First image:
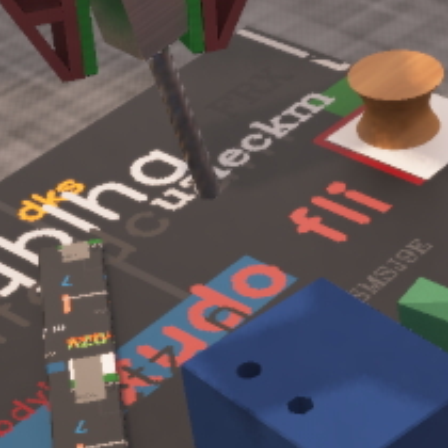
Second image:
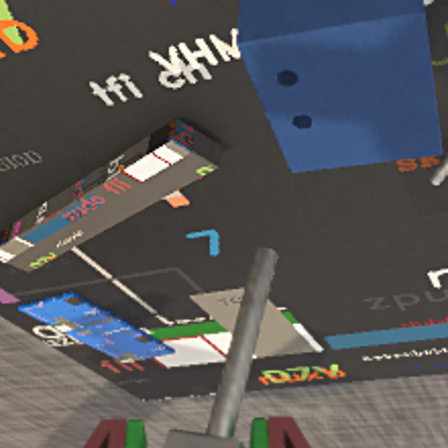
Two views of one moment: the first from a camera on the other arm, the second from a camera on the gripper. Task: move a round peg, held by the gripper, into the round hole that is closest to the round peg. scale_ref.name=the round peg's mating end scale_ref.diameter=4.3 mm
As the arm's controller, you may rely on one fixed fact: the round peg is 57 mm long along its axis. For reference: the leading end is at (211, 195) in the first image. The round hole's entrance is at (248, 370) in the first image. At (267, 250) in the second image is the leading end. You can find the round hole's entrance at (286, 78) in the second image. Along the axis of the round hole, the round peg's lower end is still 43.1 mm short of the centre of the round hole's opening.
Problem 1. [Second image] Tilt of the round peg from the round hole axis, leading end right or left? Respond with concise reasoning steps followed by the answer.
Leading end at (267, 250)
30 mm back along its center line: (224, 414)
If it were straight, that would be at (258, 420)
The difference has a component of 34.2 px left
At about 6.39 px/mm, that's 34.2 / 6.39 = 5.4 mm
Its tail end leans asin(5.4 / 30) = 10° that way, so its leading end points right
Answer: Right
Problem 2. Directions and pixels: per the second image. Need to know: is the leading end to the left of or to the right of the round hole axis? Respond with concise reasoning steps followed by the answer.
Leading end at (267, 250), round hole at (286, 78)
Gap along the axis ≈ 43.1 mm
Pushed straight in, it lands at (276, 77)
Its miss has a component of 10.7 px left
Scale that way ≈ 4.53 px/mm
Offset = 10.7 / 4.53 = 2.4 mm
Answer: Left
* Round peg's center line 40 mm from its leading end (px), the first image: (141, 9)
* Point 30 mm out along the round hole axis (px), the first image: (231, 249)
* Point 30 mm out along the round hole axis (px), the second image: (282, 191)
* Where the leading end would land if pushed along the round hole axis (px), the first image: (237, 373)
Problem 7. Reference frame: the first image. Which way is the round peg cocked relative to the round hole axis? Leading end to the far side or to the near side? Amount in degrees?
Far side, 3 degrees
